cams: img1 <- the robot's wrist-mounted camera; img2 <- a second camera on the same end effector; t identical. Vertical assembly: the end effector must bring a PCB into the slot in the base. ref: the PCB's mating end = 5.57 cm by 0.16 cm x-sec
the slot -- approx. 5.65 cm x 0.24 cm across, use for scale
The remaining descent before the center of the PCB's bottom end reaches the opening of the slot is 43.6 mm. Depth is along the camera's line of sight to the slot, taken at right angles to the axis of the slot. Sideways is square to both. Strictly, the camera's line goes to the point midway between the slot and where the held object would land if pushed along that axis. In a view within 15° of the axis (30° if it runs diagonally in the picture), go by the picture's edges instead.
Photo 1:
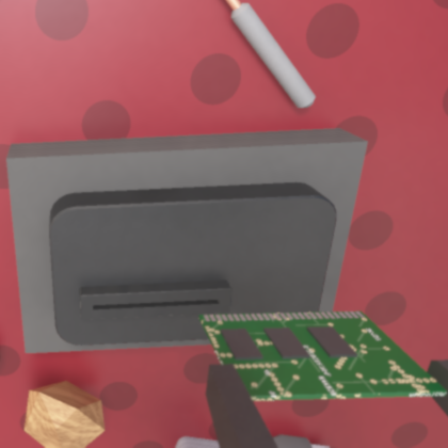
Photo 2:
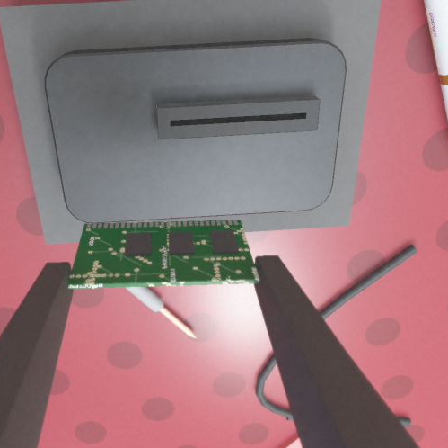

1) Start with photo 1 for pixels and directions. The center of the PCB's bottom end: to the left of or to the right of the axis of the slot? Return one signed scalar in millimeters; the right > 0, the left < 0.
40.9
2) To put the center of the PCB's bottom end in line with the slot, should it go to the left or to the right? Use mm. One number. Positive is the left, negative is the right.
40.9
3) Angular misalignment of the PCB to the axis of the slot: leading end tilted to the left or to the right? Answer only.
Left
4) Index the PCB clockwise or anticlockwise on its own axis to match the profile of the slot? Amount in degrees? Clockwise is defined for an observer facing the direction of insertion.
Anticlockwise, 2.0°
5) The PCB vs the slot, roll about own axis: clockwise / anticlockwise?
Clockwise
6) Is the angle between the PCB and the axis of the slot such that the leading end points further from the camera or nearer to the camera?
Further
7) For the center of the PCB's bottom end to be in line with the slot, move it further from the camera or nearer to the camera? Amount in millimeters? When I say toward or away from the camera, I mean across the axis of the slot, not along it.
Further, 8.7 mm
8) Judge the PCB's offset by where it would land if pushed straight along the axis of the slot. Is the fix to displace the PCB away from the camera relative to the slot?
Yes
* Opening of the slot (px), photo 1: (156, 304)
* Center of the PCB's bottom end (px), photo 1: (280, 314)
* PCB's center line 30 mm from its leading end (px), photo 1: (326, 374)
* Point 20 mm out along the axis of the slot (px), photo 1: (165, 333)
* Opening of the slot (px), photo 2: (238, 119)
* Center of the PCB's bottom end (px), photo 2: (162, 223)
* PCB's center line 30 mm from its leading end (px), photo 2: (163, 268)
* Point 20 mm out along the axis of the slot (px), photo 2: (246, 131)
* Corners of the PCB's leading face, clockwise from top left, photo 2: (86, 223), (238, 219), (237, 223), (87, 227)
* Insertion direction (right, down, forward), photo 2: [-0.05, -0.49, 0.87]
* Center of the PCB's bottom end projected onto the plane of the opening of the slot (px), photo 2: (161, 182)
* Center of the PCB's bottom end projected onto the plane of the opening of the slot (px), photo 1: (236, 251)
